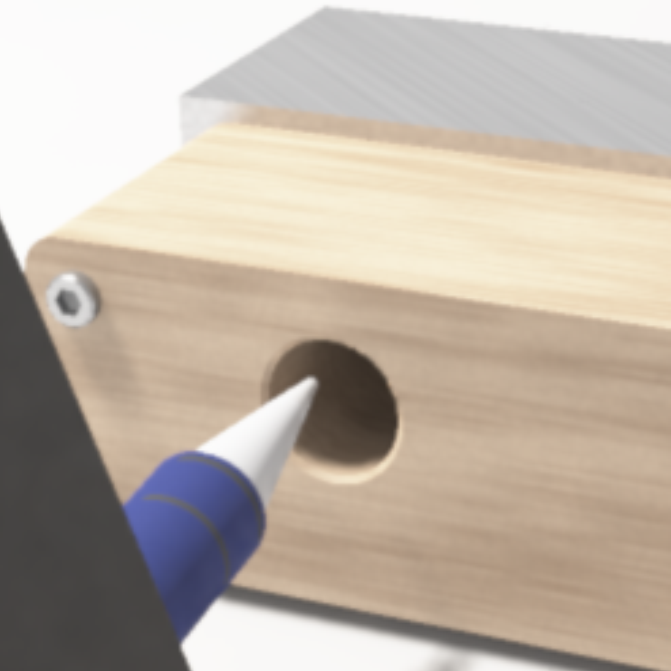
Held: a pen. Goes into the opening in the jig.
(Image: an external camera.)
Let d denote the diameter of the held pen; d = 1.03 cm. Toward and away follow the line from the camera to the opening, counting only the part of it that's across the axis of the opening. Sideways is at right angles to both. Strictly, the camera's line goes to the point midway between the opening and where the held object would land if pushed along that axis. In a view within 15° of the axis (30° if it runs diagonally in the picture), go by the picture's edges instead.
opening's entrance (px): (330, 410)
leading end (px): (311, 383)
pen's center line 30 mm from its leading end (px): (171, 551)
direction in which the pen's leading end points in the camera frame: [0.37, -0.31, 0.87]
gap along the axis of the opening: 2.7 mm
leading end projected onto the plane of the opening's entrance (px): (325, 372)
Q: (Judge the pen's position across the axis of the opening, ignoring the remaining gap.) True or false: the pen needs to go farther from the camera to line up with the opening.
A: True
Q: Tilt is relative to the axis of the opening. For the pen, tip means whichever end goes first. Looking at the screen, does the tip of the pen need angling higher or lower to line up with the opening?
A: Lower
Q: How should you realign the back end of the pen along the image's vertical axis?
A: Tilt it up
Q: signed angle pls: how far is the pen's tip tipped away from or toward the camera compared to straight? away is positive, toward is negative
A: +1.6°
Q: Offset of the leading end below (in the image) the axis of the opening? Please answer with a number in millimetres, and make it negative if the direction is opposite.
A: -2.8
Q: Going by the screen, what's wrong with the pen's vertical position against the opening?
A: It's high
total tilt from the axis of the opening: 5.8°
